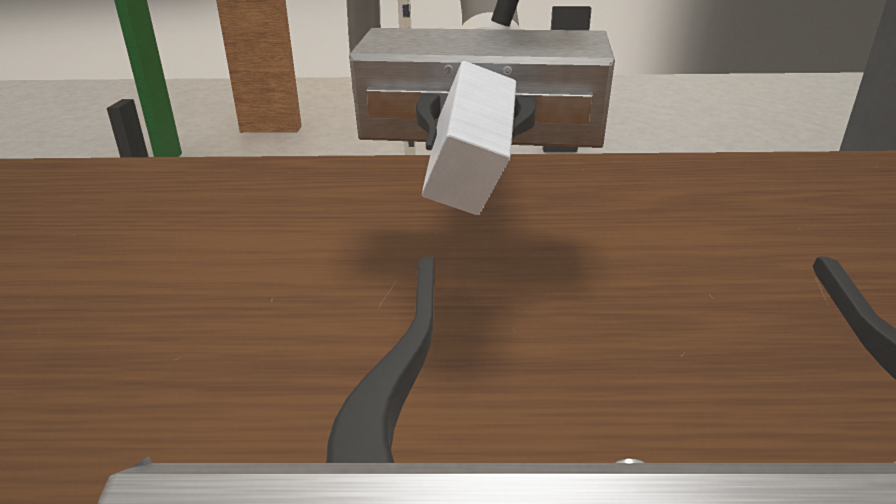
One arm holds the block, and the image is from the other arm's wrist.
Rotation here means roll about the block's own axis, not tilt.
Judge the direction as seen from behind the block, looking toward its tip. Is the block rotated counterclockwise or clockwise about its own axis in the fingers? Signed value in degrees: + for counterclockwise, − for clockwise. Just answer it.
21.8
